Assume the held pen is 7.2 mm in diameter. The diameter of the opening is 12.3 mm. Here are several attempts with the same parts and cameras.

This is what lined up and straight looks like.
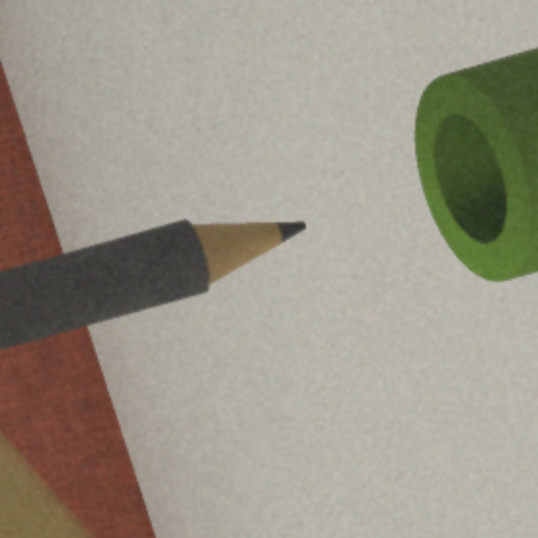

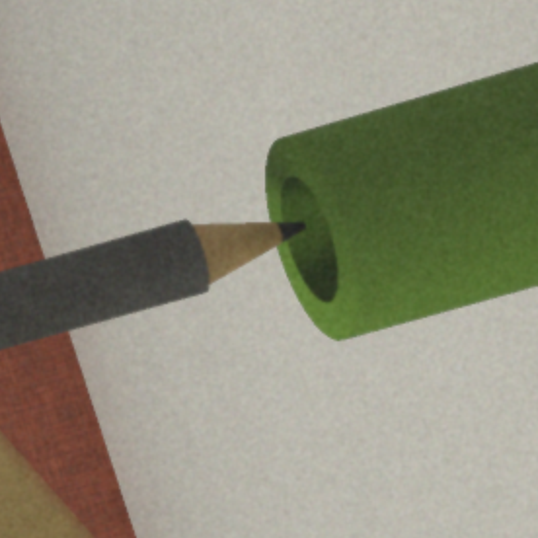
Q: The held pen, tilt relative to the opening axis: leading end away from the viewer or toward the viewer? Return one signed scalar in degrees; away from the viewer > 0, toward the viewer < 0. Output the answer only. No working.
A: 0
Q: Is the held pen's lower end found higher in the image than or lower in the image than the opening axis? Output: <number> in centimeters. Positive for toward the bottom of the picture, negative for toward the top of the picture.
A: -0.14
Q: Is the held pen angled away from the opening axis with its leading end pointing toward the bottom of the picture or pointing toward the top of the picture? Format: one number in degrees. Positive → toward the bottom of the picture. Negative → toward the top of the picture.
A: 0

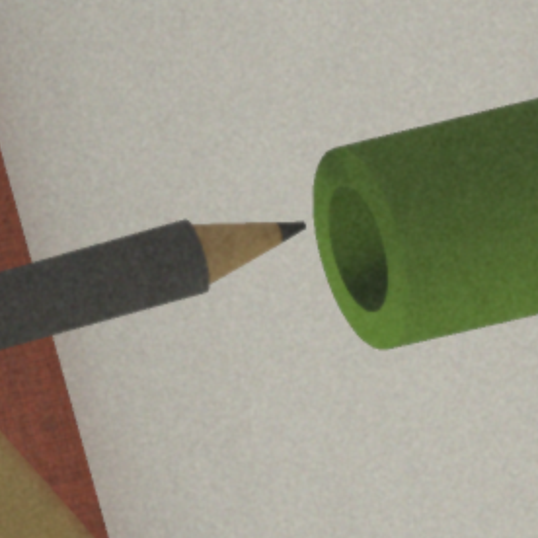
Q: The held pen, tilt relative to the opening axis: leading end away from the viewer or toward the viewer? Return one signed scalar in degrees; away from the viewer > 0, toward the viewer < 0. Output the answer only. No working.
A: -1
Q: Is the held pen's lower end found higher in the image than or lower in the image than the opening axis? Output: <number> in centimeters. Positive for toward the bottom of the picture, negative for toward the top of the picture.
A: -0.33
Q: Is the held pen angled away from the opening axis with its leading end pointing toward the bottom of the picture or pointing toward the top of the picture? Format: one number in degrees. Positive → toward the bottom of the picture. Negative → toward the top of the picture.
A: -2

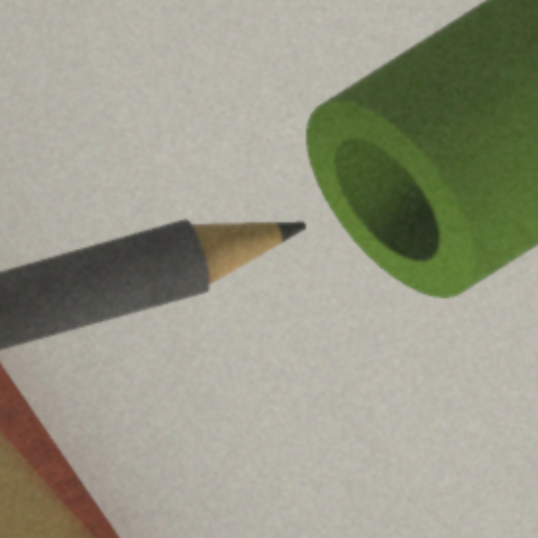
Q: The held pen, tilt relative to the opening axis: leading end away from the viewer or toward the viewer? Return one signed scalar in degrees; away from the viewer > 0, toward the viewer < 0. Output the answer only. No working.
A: -3
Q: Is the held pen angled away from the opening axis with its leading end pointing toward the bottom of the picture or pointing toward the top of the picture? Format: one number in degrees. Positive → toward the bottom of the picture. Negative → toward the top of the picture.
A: 17

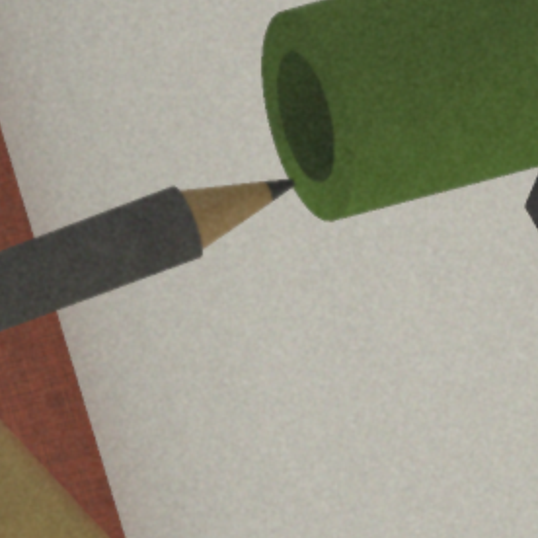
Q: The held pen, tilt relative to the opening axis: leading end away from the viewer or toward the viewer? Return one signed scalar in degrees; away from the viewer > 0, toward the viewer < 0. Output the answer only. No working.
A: -1
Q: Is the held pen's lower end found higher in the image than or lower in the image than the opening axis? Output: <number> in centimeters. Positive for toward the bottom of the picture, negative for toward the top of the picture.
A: 0.55
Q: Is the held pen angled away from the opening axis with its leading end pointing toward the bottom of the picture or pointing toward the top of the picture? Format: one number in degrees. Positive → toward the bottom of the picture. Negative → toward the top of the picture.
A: -6

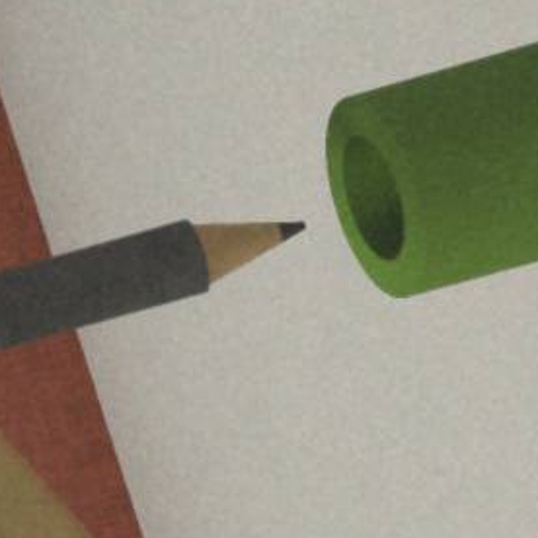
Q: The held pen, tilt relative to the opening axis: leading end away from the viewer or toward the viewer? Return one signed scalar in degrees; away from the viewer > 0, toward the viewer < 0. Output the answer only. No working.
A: 0
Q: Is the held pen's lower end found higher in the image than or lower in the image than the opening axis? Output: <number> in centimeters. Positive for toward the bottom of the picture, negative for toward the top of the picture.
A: 0.07
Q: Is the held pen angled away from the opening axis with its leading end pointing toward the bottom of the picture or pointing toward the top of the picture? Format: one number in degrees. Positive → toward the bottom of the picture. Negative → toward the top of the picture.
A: 0

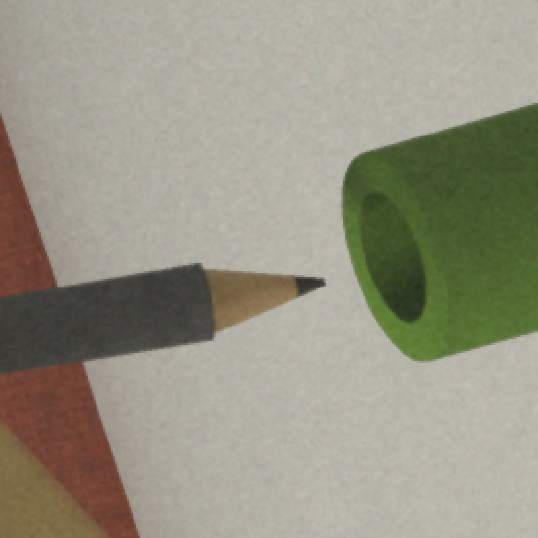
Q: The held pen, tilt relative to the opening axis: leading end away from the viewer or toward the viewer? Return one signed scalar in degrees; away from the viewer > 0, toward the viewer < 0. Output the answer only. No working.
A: -4
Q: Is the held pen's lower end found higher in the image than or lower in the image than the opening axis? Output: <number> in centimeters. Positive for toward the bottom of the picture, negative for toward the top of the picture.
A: 0.05
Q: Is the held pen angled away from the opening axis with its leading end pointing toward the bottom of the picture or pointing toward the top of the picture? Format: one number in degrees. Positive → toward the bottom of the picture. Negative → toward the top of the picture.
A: 6

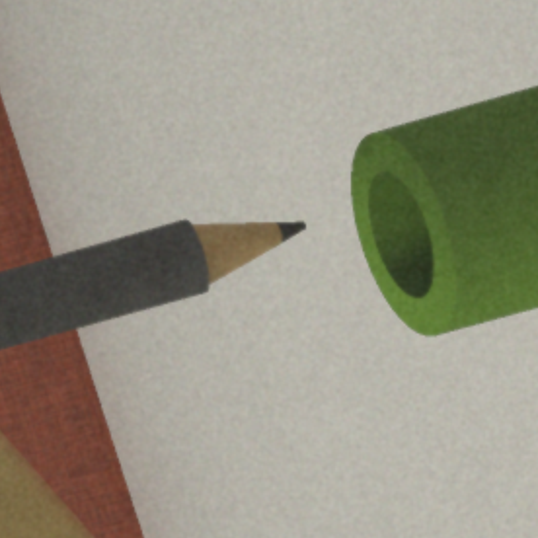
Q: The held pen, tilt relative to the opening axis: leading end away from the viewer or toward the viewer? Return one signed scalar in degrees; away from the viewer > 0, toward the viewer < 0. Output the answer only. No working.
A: 0
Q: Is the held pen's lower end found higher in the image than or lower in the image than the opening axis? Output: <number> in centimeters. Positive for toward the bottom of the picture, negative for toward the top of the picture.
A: -0.32
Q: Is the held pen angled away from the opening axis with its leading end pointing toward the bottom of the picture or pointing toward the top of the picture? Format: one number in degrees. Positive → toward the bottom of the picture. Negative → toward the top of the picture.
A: 0
